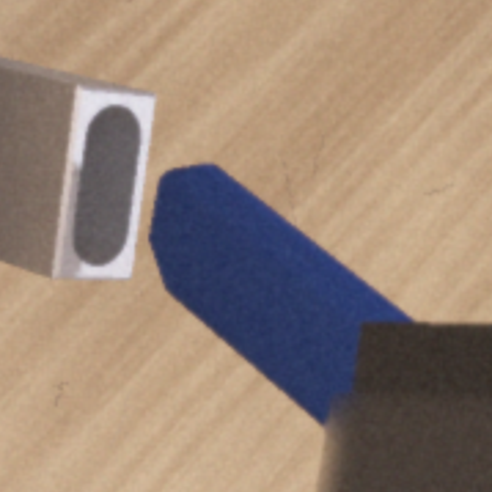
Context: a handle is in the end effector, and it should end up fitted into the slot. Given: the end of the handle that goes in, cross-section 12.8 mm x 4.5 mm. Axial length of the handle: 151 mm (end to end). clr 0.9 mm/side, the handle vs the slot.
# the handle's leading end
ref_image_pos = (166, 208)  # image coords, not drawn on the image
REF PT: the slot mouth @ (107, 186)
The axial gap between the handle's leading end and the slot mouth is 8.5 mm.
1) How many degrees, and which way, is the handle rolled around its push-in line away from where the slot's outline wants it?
12° counterclockwise.

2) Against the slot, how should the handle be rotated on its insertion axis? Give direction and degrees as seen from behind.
Clockwise 12°

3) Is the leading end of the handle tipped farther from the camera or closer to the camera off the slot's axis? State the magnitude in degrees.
closer, 4°

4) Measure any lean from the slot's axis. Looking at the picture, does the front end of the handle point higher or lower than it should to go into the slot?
higher

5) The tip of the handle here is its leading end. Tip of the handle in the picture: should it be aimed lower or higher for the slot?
lower

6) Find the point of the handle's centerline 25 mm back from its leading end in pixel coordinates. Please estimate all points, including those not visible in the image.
(346, 357)

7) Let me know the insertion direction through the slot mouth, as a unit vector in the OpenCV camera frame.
[-0.69, -0.24, 0.68]

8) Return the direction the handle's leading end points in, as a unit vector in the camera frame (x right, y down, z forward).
[-0.62, -0.51, 0.59]

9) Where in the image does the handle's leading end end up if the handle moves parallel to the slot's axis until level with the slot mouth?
(105, 190)
